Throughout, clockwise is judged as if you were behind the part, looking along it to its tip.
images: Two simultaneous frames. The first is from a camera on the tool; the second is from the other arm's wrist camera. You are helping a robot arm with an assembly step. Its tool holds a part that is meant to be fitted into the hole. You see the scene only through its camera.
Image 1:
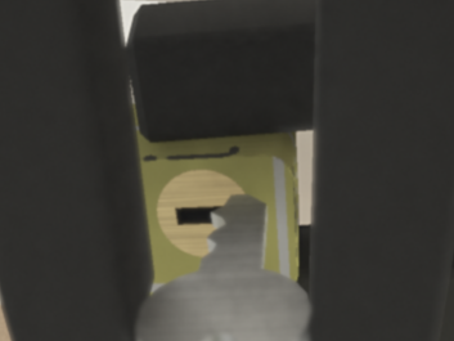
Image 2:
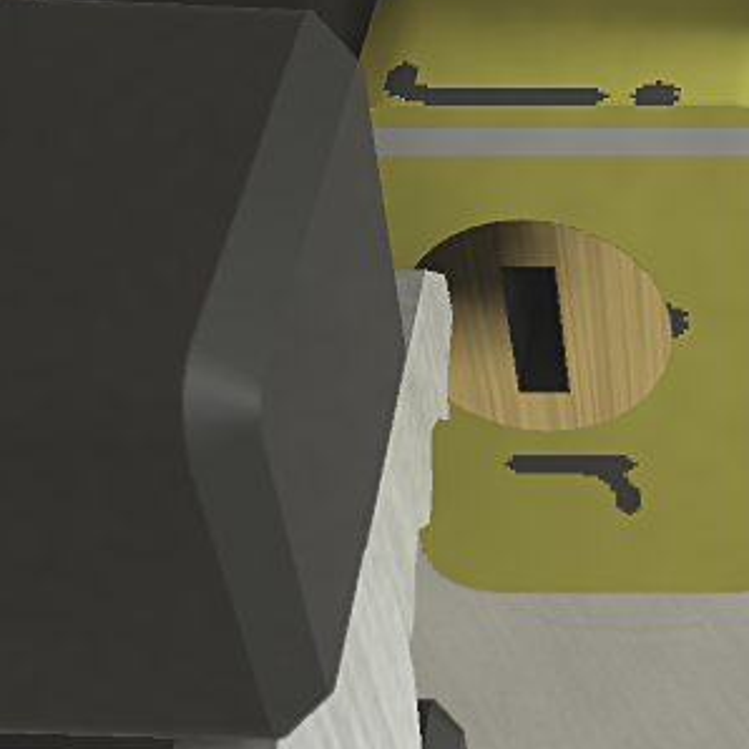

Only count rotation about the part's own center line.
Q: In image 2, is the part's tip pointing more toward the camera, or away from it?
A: away
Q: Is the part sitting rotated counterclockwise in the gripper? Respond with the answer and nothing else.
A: yes
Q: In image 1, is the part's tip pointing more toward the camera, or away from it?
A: away
